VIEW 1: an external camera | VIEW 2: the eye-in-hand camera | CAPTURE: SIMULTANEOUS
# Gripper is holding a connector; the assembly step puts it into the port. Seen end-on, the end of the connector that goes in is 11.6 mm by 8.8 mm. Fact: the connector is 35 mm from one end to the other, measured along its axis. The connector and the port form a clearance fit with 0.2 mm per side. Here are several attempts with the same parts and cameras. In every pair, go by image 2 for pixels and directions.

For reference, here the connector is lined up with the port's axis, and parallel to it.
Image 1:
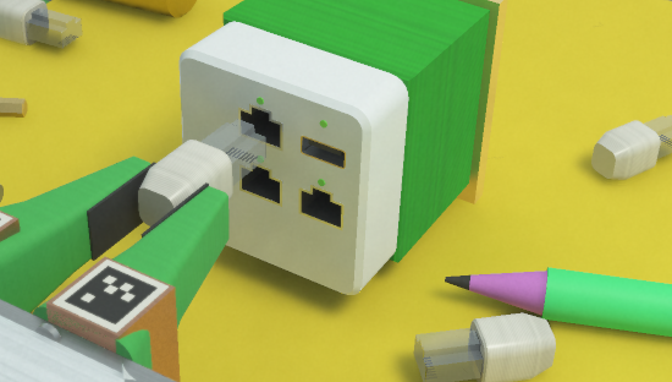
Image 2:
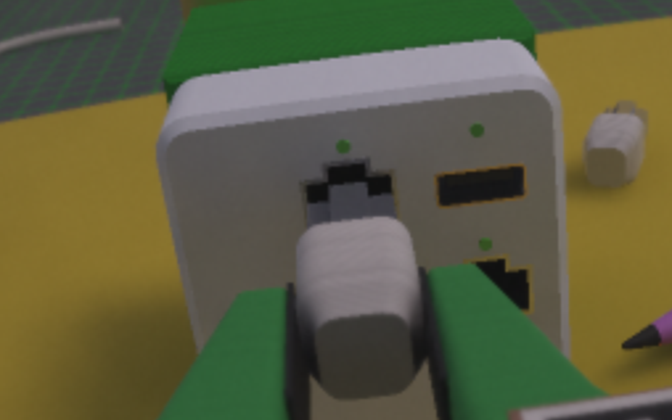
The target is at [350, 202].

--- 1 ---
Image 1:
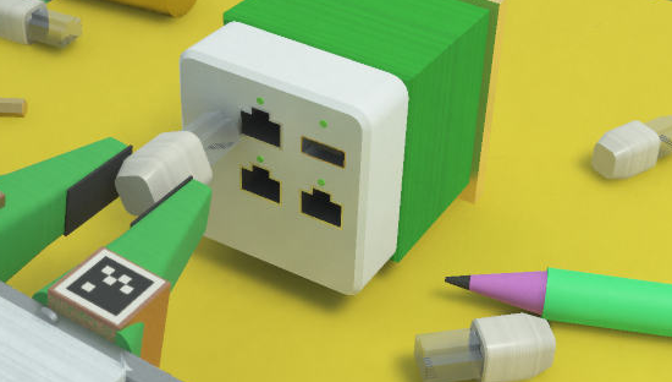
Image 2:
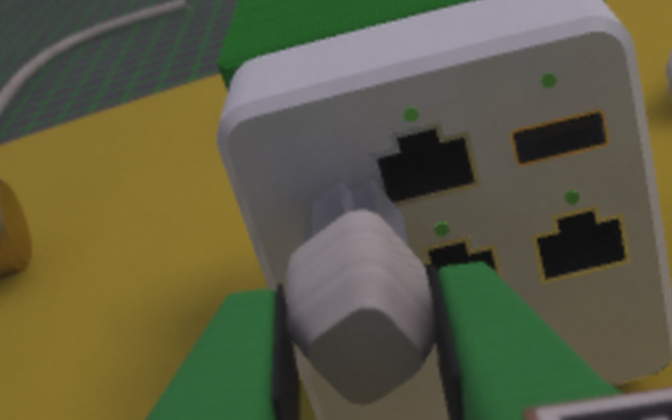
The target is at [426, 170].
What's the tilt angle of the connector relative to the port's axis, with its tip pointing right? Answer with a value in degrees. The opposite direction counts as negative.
-2
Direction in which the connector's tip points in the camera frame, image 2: [-0.04, -0.43, 0.90]

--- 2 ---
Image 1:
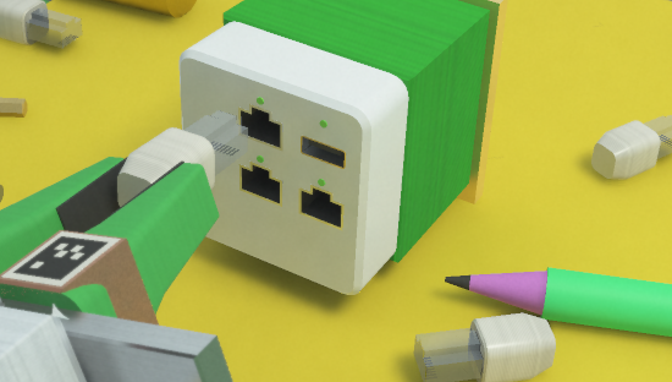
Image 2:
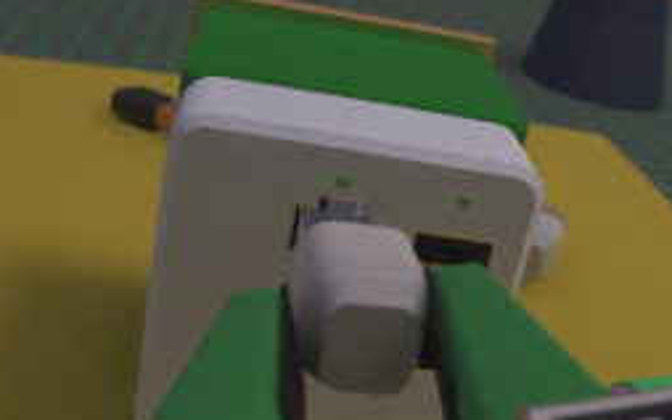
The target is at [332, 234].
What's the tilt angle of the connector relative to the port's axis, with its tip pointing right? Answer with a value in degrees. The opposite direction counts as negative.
-3
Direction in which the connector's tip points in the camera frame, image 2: [-0.11, -0.35, 0.93]
